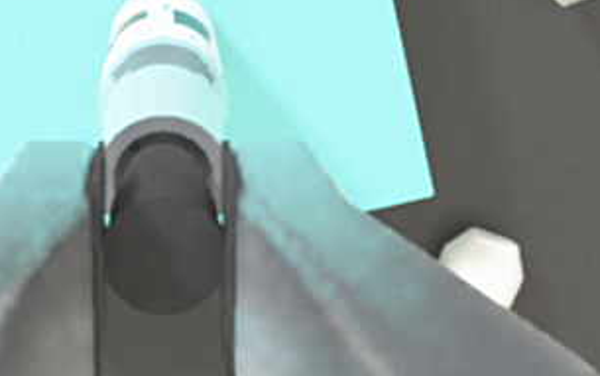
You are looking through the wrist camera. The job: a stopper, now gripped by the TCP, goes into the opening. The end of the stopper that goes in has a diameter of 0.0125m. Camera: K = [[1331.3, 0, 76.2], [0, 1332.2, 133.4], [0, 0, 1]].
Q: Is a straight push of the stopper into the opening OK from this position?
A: Yes. It's lined up and straight, so guide it straight in.
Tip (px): (163, 180)
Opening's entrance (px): (163, 180)
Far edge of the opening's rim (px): (163, 228)
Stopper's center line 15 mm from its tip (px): (163, 216)
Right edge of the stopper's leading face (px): (202, 180)
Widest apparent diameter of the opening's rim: 102 px
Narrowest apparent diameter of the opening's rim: 97 px
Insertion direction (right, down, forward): [0.06, -0.24, 0.97]
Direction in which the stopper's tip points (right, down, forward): [0.06, -0.25, 0.97]
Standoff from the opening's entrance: 0 mm
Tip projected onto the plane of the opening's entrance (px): (163, 180)
